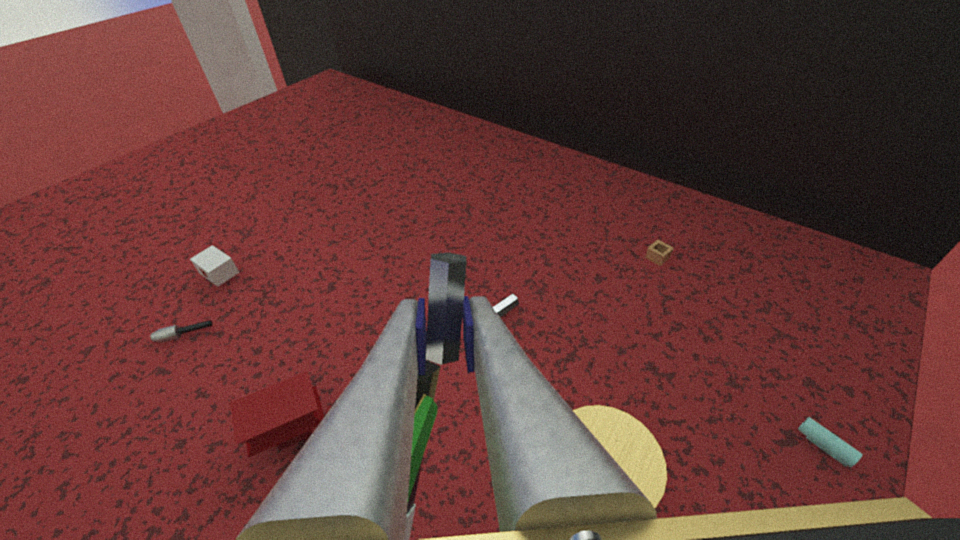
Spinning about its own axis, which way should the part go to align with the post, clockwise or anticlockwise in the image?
It should go anticlockwise.

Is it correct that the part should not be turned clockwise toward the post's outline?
Yes

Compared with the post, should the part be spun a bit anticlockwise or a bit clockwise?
anticlockwise

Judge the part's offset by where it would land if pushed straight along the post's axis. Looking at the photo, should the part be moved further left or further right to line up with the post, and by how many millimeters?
Further left, 4 mm

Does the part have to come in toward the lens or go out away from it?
out

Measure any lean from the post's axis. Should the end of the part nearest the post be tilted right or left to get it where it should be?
left

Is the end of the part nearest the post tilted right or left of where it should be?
right

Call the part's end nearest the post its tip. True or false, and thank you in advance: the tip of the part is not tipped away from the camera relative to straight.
True

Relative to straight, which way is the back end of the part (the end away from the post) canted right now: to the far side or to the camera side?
Far side
